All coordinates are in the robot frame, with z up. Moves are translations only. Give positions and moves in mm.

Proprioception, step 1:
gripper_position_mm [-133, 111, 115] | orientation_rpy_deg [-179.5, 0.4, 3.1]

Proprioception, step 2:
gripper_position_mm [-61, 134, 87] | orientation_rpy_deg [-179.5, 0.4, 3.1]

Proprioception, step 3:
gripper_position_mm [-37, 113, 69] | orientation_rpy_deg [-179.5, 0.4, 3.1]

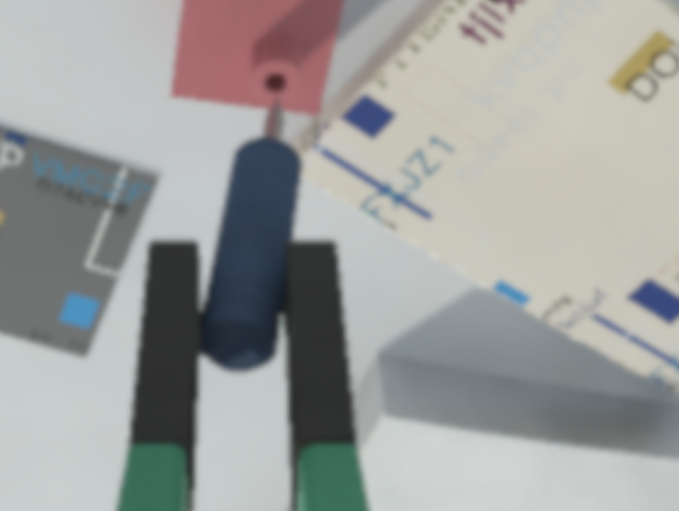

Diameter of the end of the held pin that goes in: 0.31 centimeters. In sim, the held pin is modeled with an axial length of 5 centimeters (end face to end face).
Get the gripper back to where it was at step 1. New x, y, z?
[-133, 111, 115]
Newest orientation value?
[-179.5, 0.4, 3.1]
